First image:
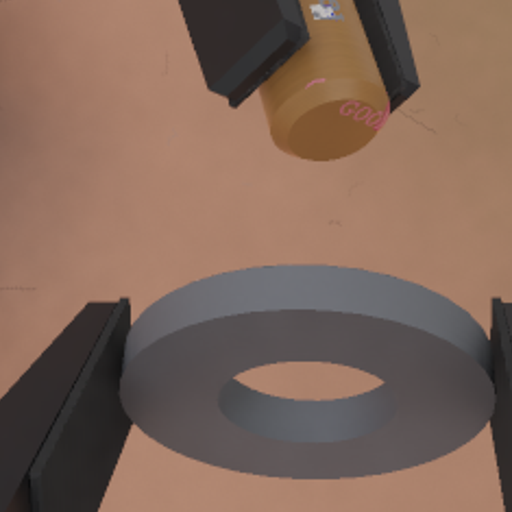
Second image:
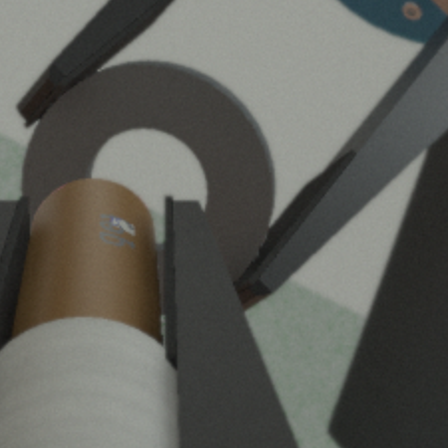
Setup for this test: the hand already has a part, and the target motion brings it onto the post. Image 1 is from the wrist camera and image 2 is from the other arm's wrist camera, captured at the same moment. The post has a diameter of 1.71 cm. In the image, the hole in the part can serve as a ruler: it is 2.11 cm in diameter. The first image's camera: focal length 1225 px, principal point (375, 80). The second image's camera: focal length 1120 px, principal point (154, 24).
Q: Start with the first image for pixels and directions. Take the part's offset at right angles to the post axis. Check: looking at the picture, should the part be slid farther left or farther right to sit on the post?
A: Farther right

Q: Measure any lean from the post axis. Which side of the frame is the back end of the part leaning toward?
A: Left

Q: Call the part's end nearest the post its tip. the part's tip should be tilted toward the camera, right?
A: yes
